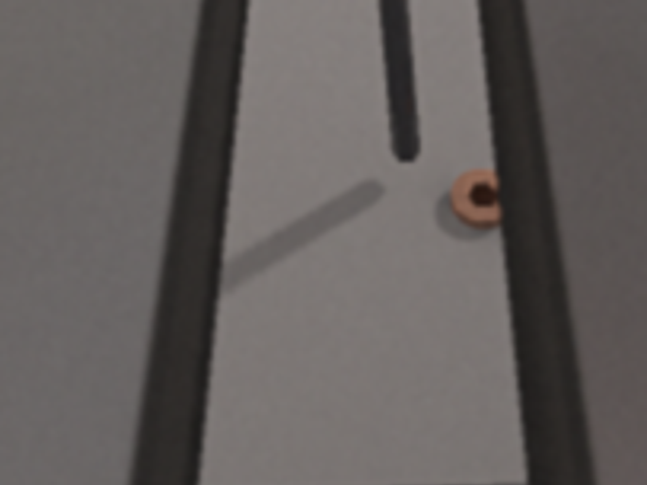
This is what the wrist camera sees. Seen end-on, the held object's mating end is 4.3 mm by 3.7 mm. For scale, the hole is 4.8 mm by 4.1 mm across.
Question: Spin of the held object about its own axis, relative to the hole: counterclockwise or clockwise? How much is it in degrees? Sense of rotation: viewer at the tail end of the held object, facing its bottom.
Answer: Unclear from this view: probably between 7° clockwise and 24° counterclockwise. A closer look or another angle would help.
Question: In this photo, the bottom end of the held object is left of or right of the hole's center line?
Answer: left
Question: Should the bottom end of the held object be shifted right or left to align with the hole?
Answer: right
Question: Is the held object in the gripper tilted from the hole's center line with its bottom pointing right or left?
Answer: right
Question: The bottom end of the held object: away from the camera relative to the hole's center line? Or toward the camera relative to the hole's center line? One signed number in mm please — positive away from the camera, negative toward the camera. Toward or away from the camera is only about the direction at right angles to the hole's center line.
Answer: +5.4
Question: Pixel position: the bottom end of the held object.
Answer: (406, 153)
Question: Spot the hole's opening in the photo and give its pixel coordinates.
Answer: (482, 194)
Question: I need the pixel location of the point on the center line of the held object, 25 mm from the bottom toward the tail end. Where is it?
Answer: (395, 24)
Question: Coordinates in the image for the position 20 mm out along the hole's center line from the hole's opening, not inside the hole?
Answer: (485, 91)
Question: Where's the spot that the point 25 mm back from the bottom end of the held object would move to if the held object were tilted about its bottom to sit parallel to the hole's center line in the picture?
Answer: (405, 23)
